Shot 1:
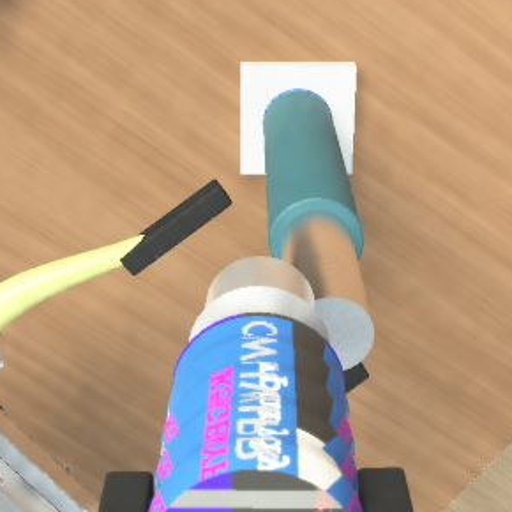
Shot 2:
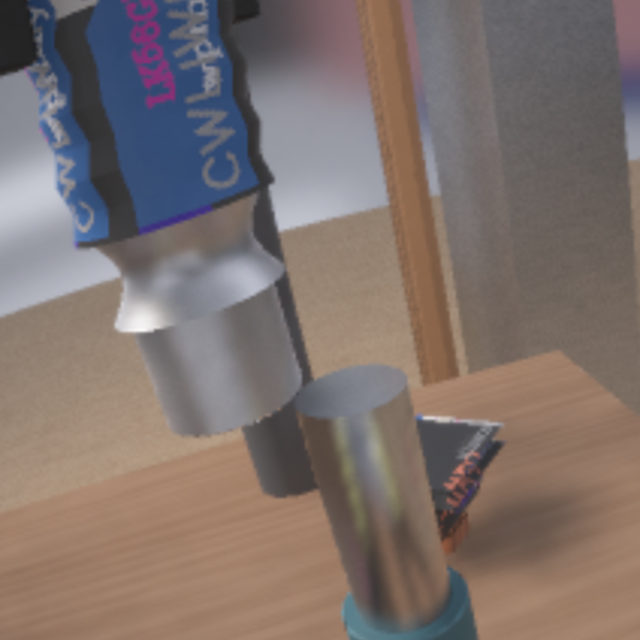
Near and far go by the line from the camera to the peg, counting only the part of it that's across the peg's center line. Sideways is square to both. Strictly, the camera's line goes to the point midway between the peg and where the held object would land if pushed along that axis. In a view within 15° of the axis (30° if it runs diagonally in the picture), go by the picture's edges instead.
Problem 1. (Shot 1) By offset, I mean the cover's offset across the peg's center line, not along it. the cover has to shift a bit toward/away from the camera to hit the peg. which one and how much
away, 12.4 mm

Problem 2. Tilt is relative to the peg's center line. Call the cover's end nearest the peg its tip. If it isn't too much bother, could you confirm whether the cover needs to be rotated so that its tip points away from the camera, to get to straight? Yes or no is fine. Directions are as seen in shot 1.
No

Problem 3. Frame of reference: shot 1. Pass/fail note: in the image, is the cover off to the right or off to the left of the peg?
Off to the left

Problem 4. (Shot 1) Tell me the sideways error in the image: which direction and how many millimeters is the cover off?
Left, 15.4 mm

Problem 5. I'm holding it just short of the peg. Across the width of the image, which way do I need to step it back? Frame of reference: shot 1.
To the right.
